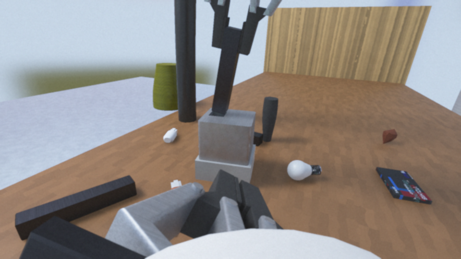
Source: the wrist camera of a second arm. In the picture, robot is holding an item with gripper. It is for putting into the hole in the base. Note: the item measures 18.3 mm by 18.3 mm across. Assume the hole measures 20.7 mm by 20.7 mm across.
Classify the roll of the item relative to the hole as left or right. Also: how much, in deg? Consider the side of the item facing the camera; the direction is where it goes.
Hard to tell from this view: probably between 18 degrees left and 16 degrees right. I'd look again from closer, or from another side.
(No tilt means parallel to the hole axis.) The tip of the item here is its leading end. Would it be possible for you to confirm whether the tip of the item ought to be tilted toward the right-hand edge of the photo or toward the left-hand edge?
It ought to be tilted toward the right-hand edge.
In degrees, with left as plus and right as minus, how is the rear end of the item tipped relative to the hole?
-8°
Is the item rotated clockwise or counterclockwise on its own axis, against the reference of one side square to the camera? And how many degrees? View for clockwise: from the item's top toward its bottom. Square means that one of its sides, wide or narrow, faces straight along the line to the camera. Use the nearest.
Unclear from this view: somewhere between 31 degrees clockwise and 4 degrees counterclockwise. I'd look again from closer, or from another side.
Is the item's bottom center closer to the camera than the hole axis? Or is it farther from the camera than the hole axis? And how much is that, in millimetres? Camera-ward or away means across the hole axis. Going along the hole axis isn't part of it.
Hard to tell from this view: probably between 4.0 mm closer and 14.0 mm farther. A closer look or another angle would help.
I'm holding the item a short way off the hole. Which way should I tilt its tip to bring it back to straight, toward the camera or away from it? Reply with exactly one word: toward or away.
toward
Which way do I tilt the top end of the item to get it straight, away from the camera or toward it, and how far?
Away from the camera, 9 degrees
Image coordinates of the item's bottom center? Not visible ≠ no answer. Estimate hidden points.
(219, 110)
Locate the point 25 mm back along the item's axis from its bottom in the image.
(223, 93)
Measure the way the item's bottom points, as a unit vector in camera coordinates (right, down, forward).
[-0.19, 0.84, 0.51]
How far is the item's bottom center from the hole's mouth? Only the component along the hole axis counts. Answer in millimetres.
4.2 mm
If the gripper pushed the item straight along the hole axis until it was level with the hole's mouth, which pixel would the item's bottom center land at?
(219, 113)
